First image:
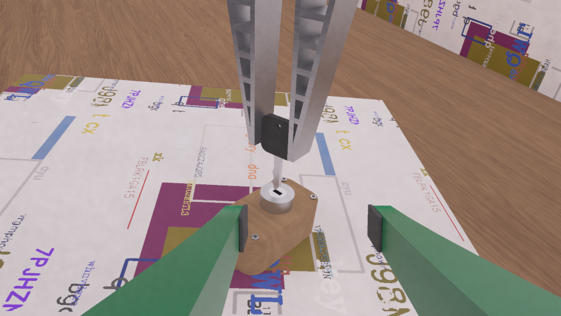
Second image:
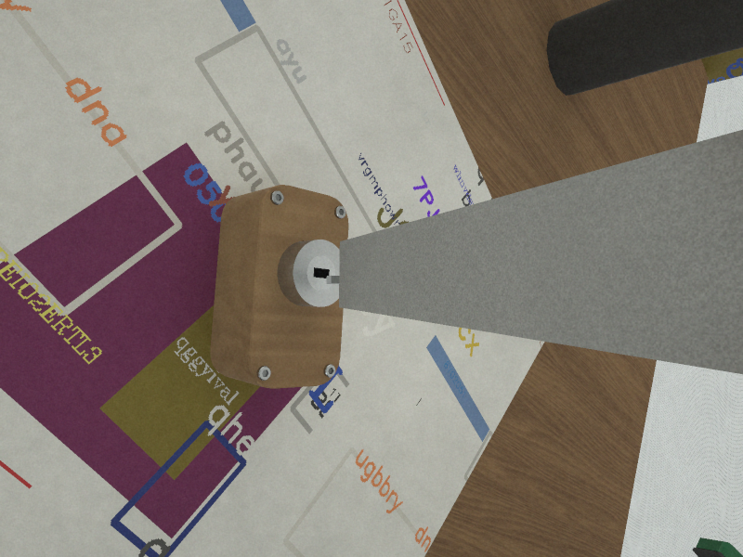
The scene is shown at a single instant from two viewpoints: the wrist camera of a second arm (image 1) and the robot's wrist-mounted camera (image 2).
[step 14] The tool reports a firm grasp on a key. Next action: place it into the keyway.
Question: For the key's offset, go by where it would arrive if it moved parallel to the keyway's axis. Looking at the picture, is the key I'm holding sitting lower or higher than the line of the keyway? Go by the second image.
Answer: lower
